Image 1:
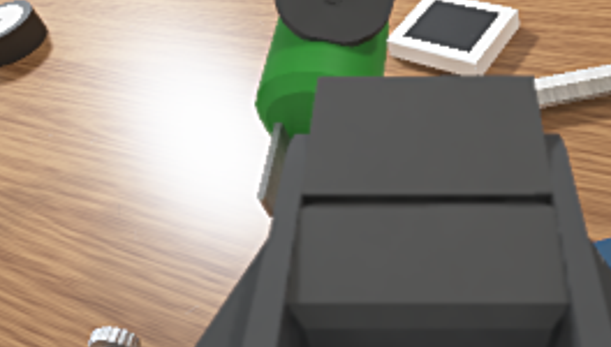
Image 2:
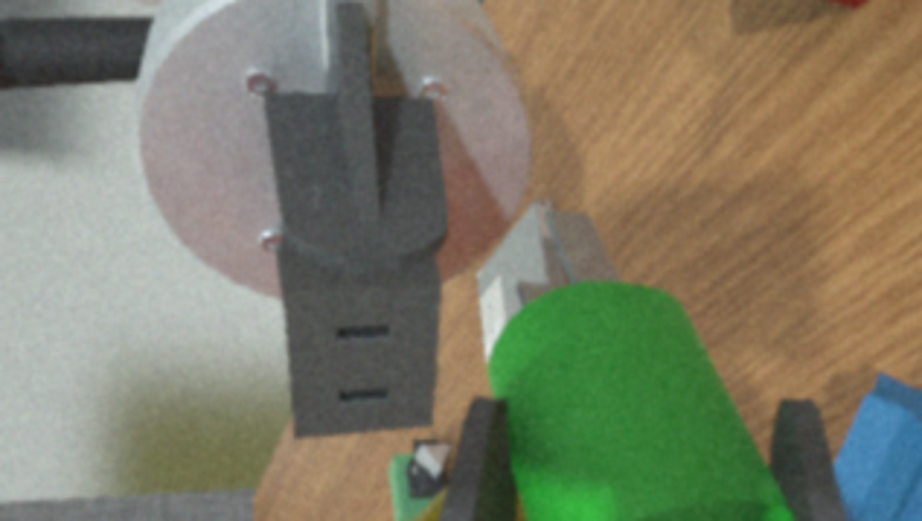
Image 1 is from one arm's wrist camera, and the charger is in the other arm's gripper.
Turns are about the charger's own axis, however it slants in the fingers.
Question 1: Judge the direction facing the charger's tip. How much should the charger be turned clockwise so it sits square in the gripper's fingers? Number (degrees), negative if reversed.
+23
